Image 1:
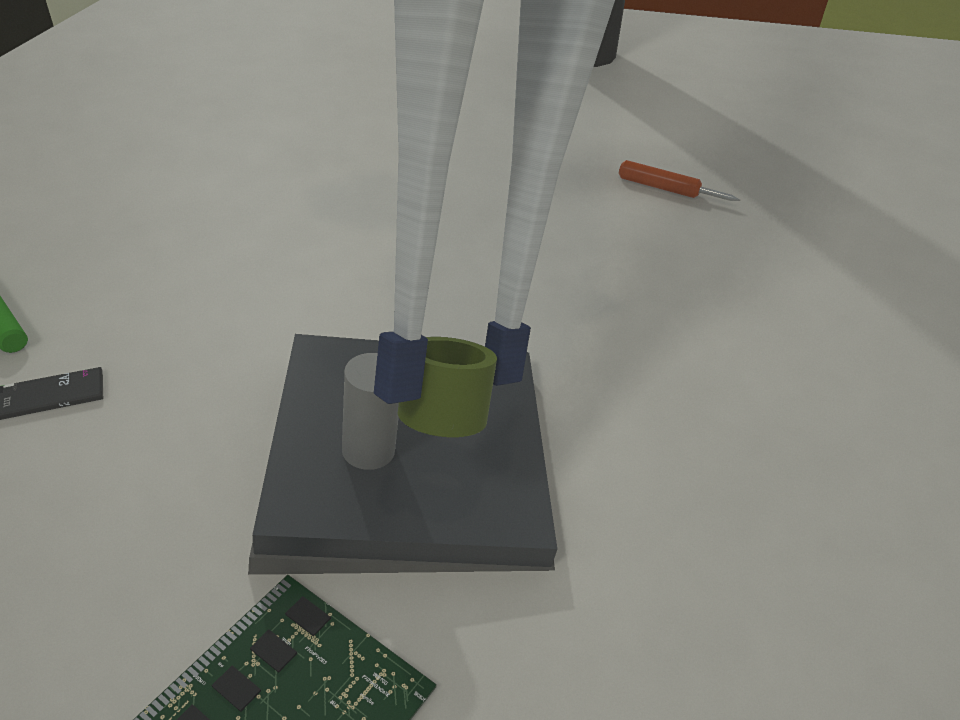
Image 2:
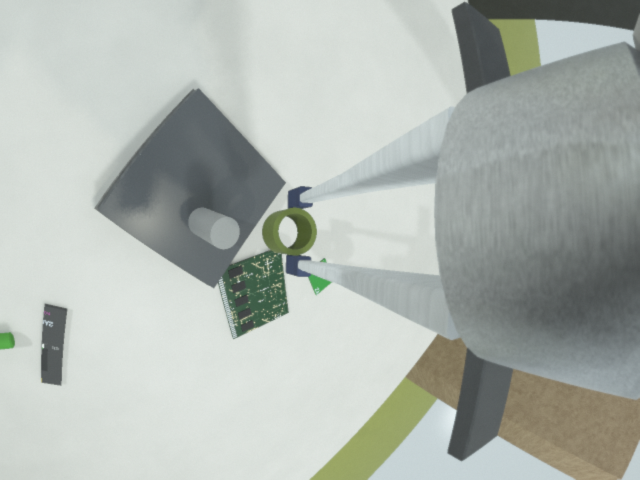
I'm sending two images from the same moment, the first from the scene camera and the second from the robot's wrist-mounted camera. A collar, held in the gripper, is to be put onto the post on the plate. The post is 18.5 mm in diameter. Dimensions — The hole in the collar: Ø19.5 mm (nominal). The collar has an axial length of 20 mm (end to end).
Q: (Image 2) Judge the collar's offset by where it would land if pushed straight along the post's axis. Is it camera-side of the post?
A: No.
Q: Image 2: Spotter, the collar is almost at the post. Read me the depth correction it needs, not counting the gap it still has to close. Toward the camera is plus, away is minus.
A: +31 mm
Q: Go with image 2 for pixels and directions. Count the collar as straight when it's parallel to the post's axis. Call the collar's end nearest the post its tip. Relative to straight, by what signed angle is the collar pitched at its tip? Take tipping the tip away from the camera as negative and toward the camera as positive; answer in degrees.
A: -20°
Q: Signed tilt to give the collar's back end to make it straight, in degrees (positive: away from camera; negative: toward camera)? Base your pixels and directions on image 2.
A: +20°
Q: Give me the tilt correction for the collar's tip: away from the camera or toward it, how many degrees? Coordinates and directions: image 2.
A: Toward the camera, 20°
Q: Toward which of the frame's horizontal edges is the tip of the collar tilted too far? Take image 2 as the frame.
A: Toward the bottom edge
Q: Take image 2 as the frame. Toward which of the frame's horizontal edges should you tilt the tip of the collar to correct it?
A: Toward the top edge
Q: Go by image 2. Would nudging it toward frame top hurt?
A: Yes
